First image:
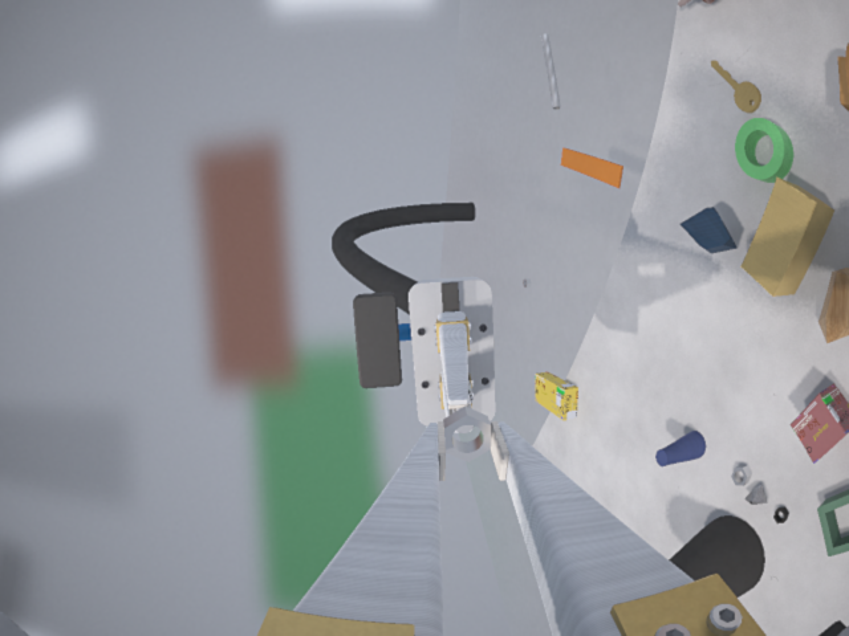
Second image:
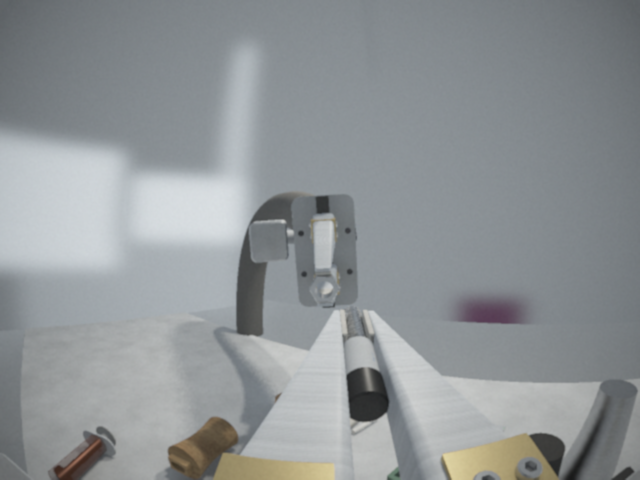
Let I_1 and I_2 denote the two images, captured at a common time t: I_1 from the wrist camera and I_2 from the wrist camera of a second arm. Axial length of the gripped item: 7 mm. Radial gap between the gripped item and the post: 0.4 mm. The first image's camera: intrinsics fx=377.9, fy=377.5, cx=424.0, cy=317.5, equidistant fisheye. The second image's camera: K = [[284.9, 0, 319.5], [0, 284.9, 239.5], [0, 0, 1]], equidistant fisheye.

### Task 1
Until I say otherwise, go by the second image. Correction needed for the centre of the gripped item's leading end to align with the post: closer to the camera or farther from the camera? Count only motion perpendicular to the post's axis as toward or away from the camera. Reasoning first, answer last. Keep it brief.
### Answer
The second image: leading end at [324, 289], post at [351, 314]
The first image: leading end at [465, 428], post at [463, 424]
Let g be the gap along the axis, d the offset away from the second image's camera, and s the offset to the right in the second image
s ≈ -11.0 mm
In the second image it looks 14.0 mm out along the axis: 0.43 g - 0.9 d - 0.1 s = 14.0
In the first image it looks 1.3 mm out along the axis: 0.42 g + 0.15 d + 0.89 s = 1.3
Solving: g = 26.9 mm, d = -1.5 mm
Final answer: Farther
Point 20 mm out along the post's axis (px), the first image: [466, 450]
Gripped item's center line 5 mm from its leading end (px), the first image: [467, 436]
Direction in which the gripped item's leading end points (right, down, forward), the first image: [0.02, -0.15, 0.99]
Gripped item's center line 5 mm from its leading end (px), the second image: [324, 286]
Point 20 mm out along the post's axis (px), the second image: [348, 296]
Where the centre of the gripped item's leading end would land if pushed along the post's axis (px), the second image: [323, 313]
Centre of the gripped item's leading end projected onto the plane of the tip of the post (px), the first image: [462, 396]
